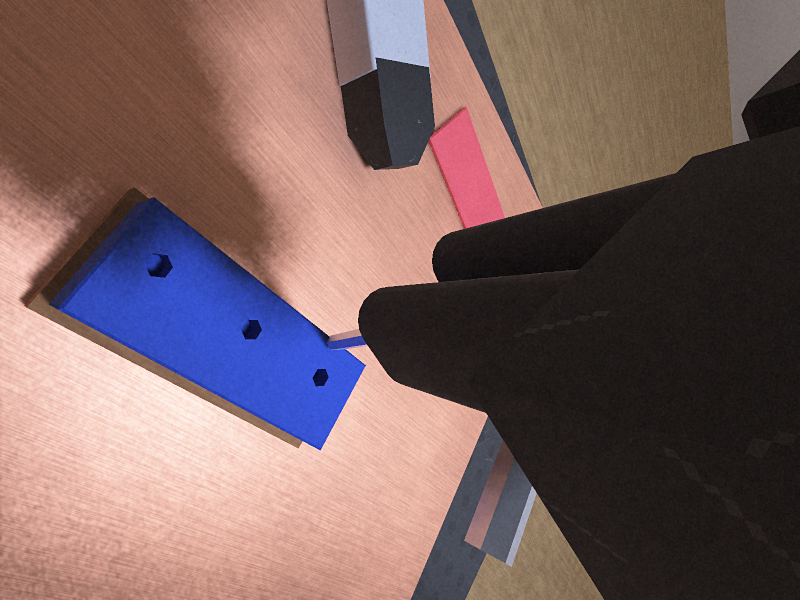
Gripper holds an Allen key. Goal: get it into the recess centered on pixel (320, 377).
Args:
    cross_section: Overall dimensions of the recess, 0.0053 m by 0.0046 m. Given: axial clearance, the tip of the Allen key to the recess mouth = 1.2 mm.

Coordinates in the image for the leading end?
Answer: (334, 342)

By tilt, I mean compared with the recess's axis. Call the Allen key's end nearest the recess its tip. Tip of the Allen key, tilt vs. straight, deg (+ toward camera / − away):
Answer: -19°

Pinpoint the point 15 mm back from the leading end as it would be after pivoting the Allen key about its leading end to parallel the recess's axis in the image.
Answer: (371, 350)

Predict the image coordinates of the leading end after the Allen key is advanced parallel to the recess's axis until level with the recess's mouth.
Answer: (331, 342)

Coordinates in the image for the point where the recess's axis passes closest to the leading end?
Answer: (323, 378)

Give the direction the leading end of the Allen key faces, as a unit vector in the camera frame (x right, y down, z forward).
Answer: [-0.47, 0.14, 0.87]

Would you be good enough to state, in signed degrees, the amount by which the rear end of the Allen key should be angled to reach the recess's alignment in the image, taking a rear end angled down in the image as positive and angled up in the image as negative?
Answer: +6°

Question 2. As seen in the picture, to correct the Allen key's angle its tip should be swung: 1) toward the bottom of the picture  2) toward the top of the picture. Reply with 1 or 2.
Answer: 2

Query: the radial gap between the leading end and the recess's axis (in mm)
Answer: 9.8 mm
